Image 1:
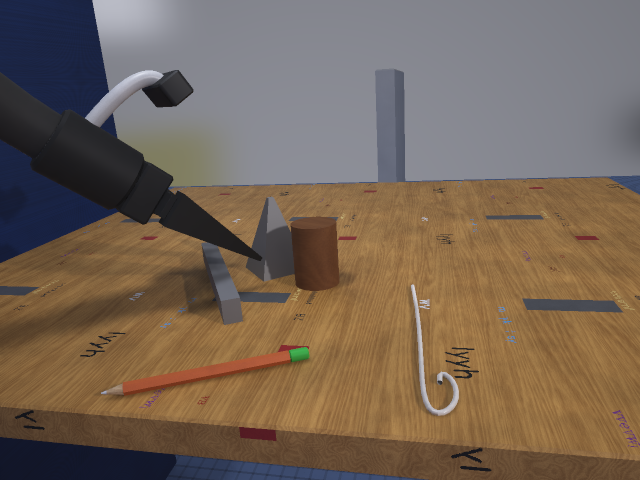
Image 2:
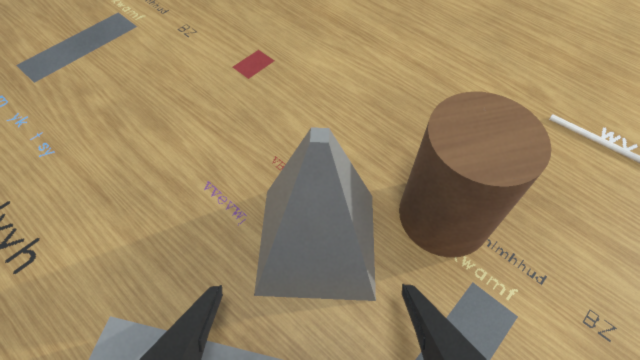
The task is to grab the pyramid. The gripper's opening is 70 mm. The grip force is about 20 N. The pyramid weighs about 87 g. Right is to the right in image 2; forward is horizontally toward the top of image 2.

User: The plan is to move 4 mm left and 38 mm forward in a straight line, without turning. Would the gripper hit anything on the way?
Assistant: No.
